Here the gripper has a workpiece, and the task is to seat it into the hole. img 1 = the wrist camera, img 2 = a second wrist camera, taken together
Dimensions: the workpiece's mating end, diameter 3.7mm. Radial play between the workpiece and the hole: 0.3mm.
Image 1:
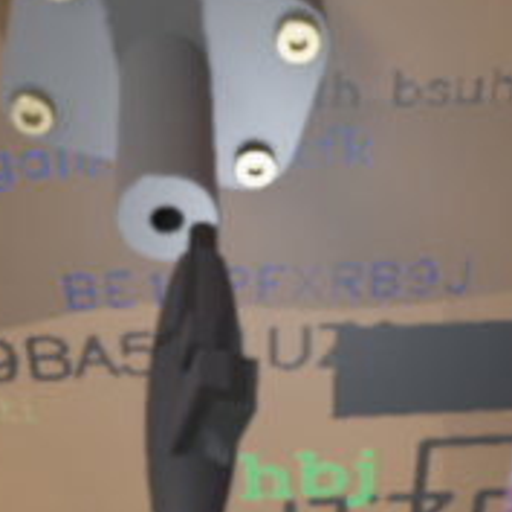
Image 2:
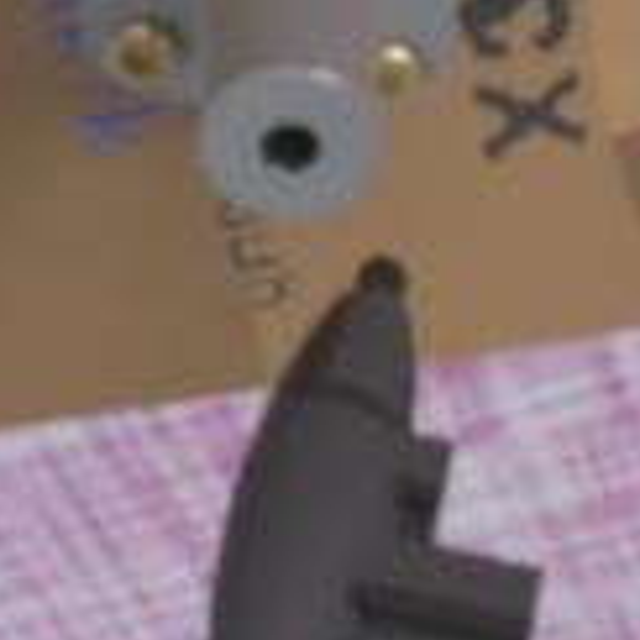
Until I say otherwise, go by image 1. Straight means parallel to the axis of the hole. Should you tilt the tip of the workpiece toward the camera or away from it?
away
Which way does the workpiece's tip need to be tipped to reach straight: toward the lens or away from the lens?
Away from the lens, by 13°.
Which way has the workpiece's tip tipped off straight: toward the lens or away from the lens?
Toward the lens, by 13°.
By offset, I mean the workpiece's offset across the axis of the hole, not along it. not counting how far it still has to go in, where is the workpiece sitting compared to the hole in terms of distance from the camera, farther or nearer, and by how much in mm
nearer, 5.8 mm
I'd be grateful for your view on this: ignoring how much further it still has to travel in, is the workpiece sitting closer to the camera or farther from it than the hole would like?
closer
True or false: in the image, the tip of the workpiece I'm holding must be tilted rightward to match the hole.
False
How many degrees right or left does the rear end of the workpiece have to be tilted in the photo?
4° right.
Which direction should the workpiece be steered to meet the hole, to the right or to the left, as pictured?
It should be steered to the left.
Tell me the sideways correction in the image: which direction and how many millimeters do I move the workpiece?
Left, 4.5 mm
